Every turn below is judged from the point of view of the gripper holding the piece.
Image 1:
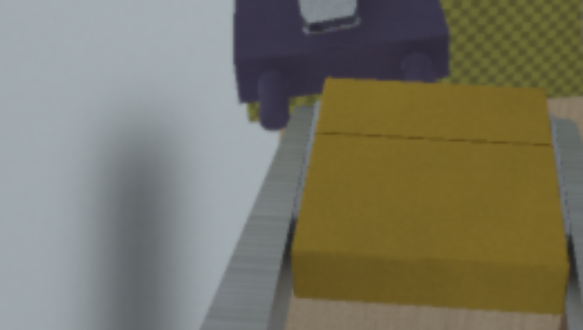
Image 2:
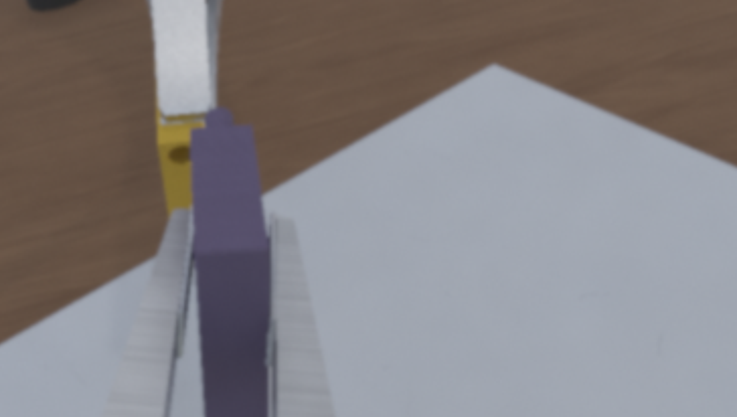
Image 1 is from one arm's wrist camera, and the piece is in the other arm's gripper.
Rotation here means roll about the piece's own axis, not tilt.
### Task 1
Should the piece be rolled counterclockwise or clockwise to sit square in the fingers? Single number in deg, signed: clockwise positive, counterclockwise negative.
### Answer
4

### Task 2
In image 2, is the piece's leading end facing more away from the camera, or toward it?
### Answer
away
